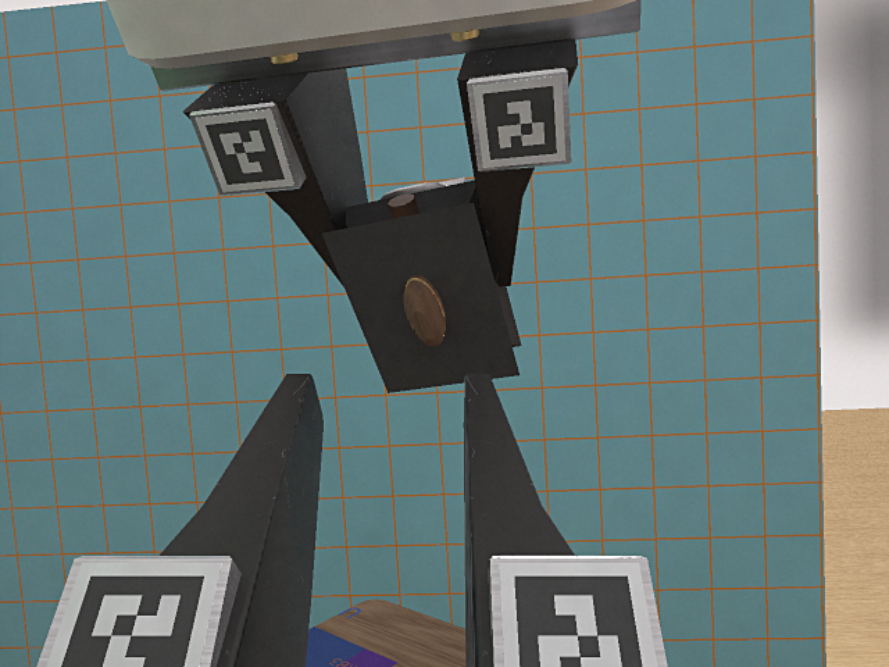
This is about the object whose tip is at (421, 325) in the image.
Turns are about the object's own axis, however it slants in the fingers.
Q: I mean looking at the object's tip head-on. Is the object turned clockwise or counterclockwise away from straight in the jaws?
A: counterclockwise

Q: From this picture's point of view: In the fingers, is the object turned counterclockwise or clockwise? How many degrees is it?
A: counterclockwise, 7 deg

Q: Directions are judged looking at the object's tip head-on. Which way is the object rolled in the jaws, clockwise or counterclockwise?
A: counterclockwise

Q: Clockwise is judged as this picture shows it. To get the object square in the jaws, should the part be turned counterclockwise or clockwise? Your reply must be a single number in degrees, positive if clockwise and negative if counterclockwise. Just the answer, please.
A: +7
